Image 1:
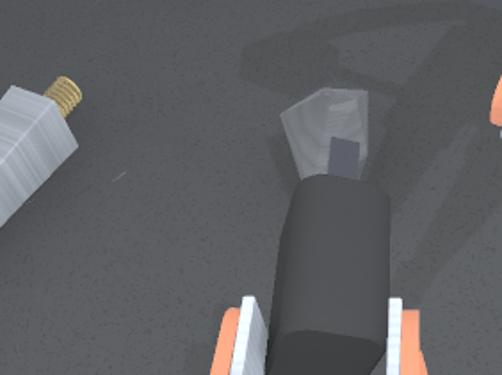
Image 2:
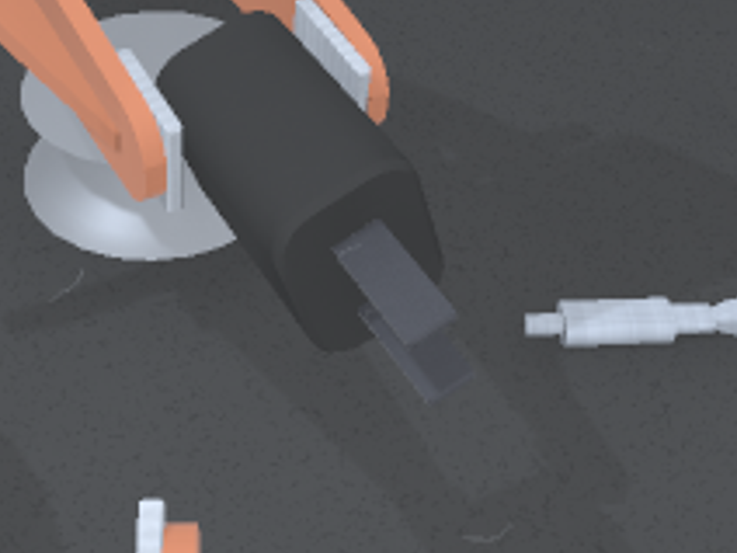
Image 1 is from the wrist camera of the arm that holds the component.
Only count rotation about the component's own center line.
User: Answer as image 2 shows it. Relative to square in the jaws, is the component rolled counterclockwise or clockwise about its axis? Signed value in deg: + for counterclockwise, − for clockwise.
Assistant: 19

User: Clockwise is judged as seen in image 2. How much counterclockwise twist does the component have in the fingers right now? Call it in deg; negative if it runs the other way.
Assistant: 19

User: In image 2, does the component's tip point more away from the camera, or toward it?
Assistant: Toward

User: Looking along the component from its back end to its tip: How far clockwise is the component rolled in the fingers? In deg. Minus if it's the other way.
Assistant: 19
